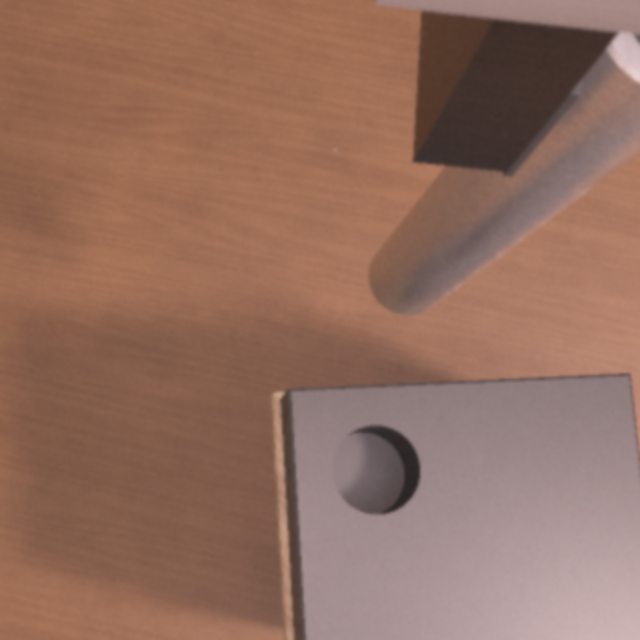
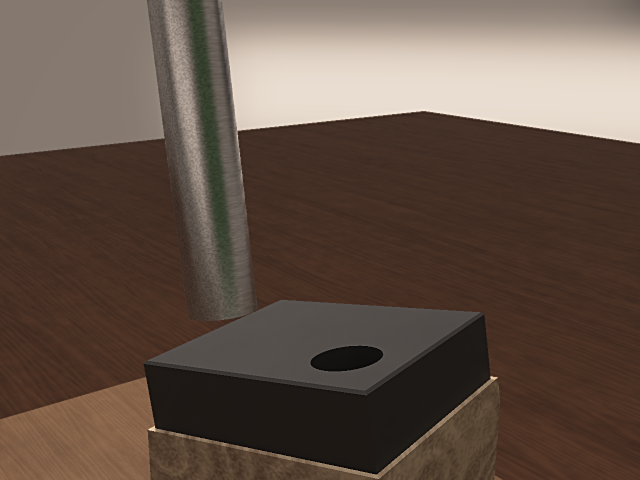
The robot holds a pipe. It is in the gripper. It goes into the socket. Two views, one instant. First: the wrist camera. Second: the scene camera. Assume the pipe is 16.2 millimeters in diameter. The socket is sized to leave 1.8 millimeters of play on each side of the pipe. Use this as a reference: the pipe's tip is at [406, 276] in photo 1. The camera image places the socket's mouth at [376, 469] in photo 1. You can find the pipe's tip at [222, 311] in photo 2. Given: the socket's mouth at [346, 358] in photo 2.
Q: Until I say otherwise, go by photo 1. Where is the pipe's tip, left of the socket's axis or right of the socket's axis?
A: right

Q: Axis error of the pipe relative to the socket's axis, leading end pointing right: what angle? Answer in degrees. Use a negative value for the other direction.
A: 0.4

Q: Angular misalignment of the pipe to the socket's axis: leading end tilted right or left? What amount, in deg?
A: 0.4 degrees right

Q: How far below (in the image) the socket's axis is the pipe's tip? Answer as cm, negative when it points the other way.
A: -3.85

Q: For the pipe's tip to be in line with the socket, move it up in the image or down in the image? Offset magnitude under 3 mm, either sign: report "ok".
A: down

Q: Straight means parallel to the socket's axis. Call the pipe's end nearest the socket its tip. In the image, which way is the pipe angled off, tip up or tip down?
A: Tip up

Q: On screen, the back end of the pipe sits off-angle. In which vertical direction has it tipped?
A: Down
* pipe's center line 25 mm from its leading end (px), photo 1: [431, 253]
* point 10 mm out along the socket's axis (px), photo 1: [384, 467]
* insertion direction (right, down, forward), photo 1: [-0.07, 0.19, 0.98]
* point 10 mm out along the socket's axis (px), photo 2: [341, 322]
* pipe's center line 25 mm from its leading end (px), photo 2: [209, 204]
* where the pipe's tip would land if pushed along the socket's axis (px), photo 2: [238, 410]
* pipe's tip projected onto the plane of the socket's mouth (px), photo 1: [386, 300]
